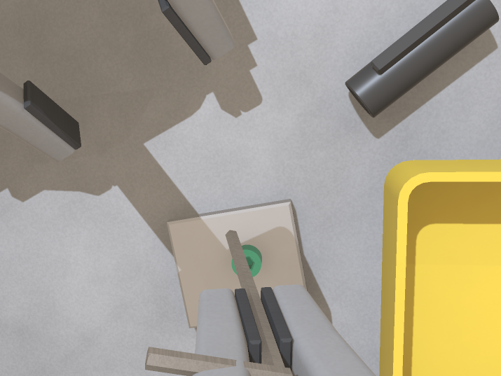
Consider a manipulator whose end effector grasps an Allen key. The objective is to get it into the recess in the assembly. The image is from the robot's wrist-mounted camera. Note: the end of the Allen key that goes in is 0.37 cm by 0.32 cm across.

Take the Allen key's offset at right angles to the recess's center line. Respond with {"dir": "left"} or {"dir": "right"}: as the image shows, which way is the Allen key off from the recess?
{"dir": "left"}
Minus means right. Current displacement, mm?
6 mm
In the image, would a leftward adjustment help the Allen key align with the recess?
No
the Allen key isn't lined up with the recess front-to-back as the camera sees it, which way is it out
forward, toward the camera
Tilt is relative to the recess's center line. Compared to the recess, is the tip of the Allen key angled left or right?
Left.
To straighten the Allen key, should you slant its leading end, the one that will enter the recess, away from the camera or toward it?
away
